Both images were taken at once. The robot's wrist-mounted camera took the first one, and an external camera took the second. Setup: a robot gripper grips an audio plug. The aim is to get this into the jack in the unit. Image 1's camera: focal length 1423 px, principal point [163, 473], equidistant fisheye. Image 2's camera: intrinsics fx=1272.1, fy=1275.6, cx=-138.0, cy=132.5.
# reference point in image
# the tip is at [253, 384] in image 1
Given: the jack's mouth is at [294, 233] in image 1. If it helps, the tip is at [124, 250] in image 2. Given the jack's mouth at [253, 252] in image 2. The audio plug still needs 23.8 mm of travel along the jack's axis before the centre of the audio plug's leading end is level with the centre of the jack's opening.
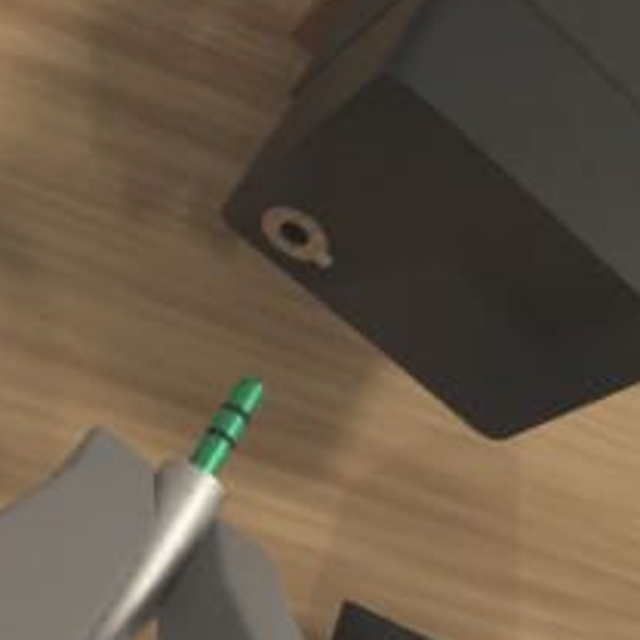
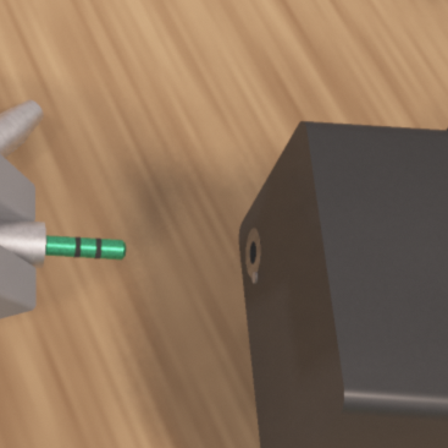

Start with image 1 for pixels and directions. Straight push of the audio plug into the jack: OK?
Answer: No. Move the audio plug 5 mm left and 4 mm farther from the camera. Then push it straight in.
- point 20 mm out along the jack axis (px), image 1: [221, 353]
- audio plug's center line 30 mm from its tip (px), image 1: [118, 604]
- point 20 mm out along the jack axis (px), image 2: [139, 245]
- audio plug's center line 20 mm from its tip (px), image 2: [8, 243]
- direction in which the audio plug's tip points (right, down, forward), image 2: [1.00, 0.06, -0.05]
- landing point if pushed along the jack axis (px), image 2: [264, 259]
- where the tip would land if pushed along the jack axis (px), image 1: [340, 237]
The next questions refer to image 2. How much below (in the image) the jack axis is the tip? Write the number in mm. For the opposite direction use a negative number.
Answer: 1
